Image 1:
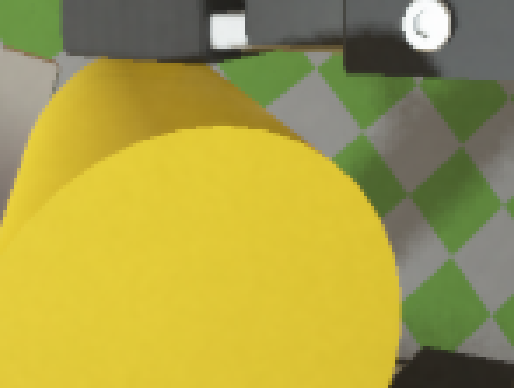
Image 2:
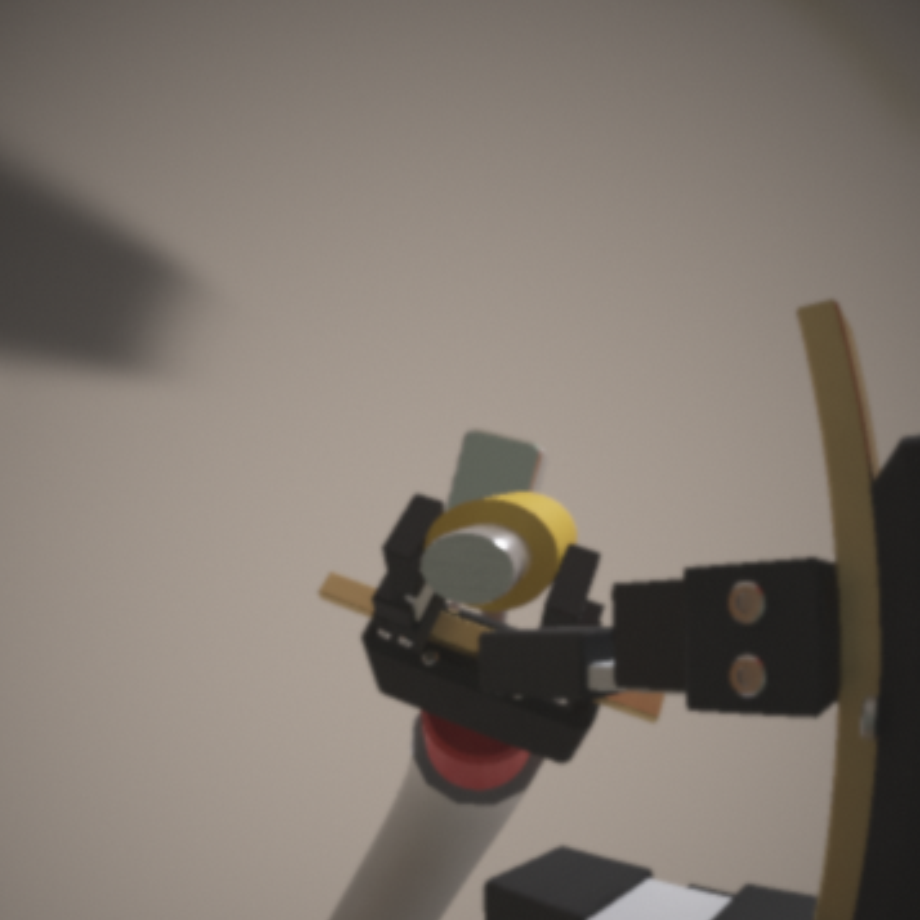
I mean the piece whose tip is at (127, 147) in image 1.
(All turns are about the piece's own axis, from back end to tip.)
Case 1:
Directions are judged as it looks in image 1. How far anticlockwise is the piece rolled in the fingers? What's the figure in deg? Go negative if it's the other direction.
-15.4

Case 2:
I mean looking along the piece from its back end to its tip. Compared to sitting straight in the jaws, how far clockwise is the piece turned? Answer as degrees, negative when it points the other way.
15.4

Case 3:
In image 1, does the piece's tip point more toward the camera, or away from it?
Away
